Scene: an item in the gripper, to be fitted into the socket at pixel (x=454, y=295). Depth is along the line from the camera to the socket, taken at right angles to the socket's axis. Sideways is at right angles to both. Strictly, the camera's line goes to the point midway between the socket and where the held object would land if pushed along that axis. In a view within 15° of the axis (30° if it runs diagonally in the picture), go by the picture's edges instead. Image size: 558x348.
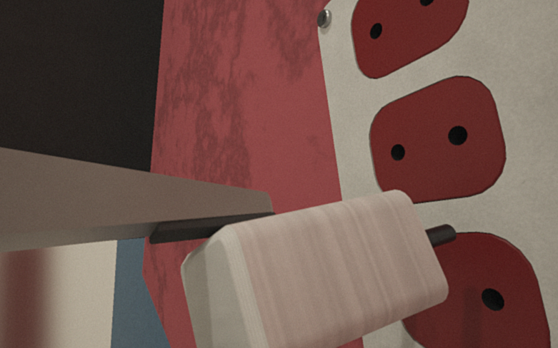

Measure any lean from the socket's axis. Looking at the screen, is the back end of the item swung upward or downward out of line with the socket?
downward
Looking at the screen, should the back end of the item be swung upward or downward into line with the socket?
upward
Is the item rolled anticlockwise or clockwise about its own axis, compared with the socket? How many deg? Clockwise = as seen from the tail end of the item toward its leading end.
11.2 degrees anticlockwise
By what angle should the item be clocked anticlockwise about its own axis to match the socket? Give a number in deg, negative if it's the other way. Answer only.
-11.2
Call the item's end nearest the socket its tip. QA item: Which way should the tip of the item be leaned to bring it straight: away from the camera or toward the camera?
The tip should be leaned 4.8° away from the camera.
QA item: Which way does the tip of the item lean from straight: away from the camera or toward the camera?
The tip leans 4.8° toward the camera.
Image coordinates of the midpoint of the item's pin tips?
[418, 240]
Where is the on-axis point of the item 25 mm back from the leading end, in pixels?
[344, 263]
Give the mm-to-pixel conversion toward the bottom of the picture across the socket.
4.3
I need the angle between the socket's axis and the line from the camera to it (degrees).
36.1
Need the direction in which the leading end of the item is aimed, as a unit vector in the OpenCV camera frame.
[0.89, -0.12, 0.43]
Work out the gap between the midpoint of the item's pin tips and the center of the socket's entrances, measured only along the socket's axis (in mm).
9.0
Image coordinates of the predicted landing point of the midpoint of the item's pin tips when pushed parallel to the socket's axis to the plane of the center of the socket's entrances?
[440, 237]
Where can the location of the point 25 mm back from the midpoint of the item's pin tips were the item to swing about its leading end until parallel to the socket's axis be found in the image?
[346, 251]
